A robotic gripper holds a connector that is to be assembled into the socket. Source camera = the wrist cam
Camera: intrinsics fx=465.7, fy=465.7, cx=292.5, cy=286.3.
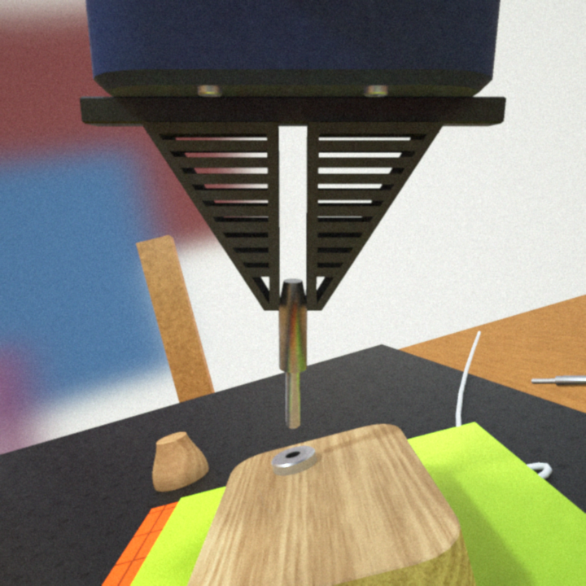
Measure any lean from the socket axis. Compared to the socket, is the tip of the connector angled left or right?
Left.

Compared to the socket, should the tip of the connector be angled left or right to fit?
Right.

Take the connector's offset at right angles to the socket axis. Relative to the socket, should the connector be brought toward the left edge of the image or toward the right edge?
It should be brought toward the left edge.

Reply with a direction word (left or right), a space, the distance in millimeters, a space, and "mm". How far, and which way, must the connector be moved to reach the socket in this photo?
left 2 mm

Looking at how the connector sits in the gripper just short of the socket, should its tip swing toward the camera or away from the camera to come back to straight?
Its tip should swing 16° toward the camera.
